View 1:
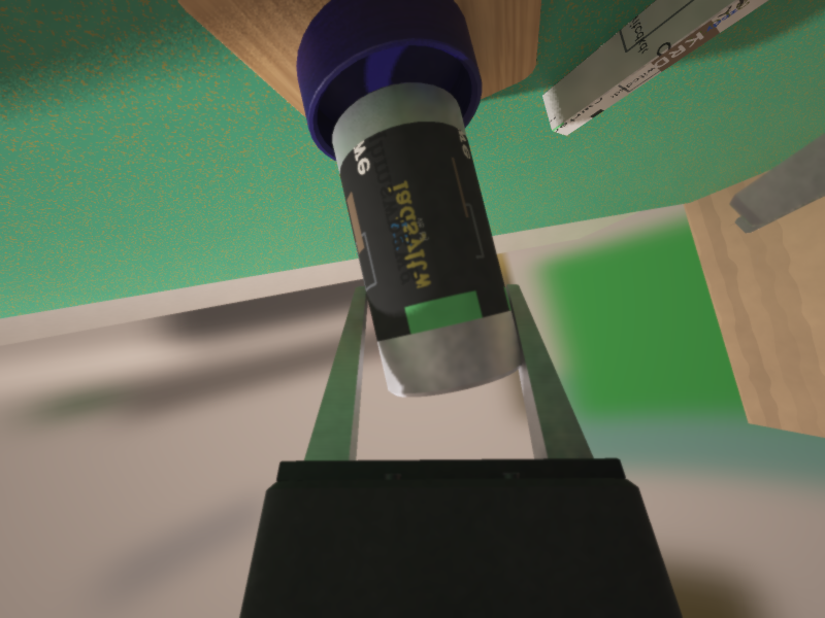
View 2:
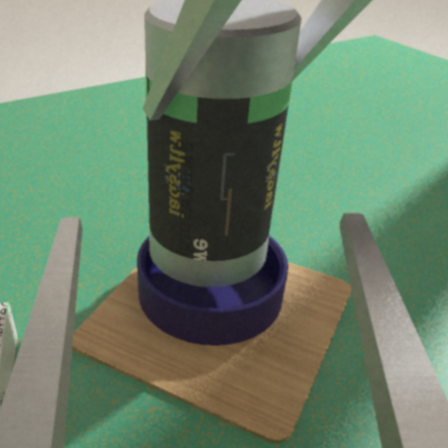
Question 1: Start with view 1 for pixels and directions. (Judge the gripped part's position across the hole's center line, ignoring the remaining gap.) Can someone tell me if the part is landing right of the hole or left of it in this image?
It's landing left of it.

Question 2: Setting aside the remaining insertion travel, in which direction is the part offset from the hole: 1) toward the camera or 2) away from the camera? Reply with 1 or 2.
2
